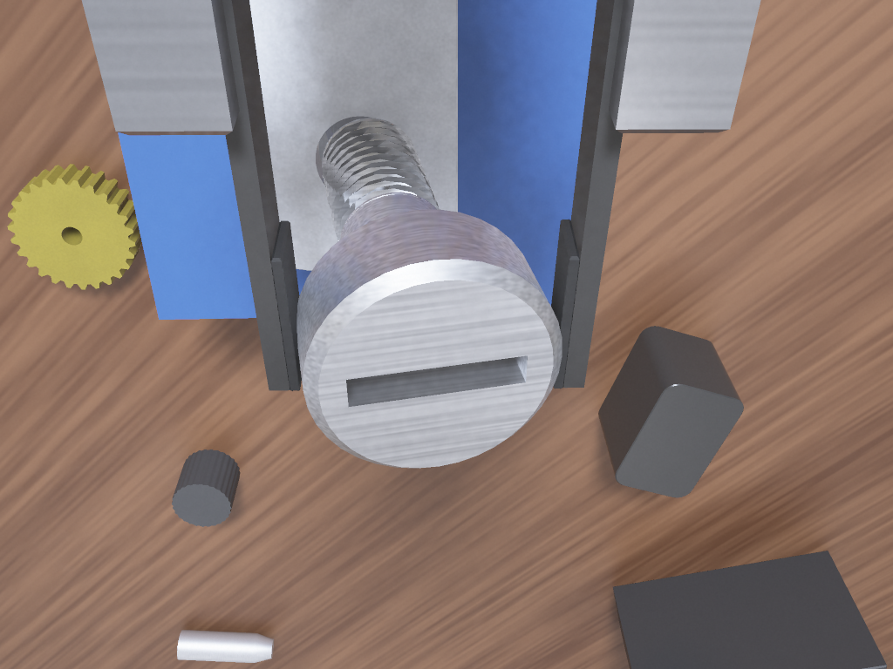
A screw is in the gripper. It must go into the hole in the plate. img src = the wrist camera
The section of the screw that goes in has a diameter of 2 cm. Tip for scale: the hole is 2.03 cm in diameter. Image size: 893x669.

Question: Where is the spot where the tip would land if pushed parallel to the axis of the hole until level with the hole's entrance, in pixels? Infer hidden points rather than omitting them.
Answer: [370, 145]

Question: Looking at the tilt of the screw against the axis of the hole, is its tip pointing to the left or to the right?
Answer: Left

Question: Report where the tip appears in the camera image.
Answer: [368, 160]

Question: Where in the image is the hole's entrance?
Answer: [362, 161]

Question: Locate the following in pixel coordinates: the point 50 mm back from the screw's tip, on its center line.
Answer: [410, 292]

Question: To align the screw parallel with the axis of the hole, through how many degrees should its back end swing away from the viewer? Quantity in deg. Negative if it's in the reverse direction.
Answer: -1

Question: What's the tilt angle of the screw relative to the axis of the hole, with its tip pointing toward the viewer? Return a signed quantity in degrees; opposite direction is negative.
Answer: 1

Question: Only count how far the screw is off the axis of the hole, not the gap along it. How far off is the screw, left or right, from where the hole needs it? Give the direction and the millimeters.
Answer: 1 mm right

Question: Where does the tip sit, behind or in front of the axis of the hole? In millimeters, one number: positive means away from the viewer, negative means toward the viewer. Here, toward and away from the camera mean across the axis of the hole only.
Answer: -4

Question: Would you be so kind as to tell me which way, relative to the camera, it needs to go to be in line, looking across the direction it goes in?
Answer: Away from the camera

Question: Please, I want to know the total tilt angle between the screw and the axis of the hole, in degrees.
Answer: 11 deg
